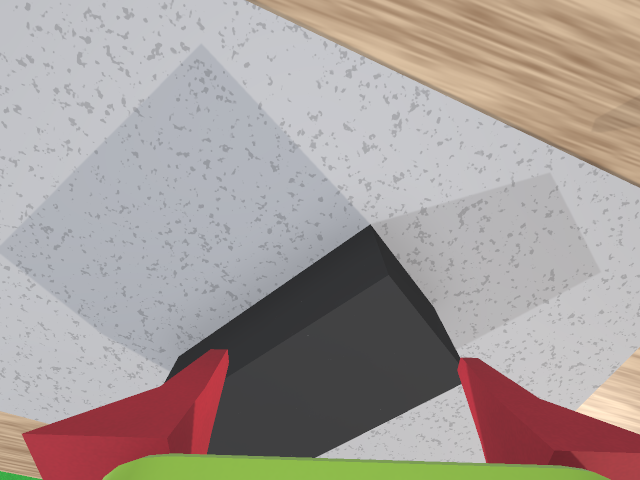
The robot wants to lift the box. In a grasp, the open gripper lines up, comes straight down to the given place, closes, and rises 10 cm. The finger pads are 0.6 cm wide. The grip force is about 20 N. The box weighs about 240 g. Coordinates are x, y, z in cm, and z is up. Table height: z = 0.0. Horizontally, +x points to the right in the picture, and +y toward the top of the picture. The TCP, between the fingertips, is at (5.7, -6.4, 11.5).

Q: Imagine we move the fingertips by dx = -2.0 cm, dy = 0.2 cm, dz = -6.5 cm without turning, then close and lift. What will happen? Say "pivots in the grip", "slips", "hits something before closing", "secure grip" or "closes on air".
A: hits something before closing

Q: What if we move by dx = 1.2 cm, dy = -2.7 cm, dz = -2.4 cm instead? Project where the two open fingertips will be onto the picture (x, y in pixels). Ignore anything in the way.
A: (276, 365) and (455, 371)

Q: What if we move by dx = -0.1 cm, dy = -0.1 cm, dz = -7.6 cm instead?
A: (263, 257) and (405, 262)

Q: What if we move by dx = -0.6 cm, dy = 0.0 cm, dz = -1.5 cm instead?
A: (221, 327) and (427, 334)

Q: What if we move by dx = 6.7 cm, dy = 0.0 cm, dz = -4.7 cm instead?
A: (400, 283) and (567, 289)
